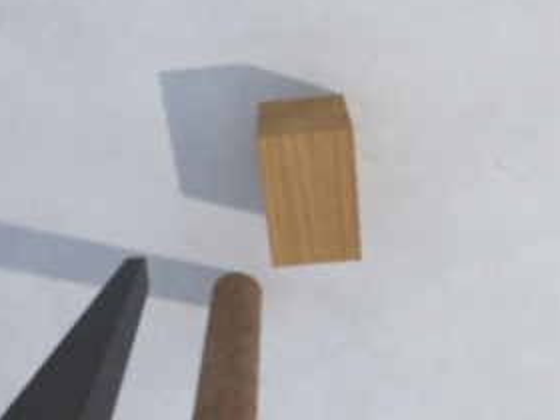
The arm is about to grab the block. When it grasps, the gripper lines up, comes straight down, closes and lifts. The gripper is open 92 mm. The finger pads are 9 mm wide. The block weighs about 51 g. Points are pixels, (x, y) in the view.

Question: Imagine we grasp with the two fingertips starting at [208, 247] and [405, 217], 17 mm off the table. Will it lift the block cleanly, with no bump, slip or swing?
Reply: Yes
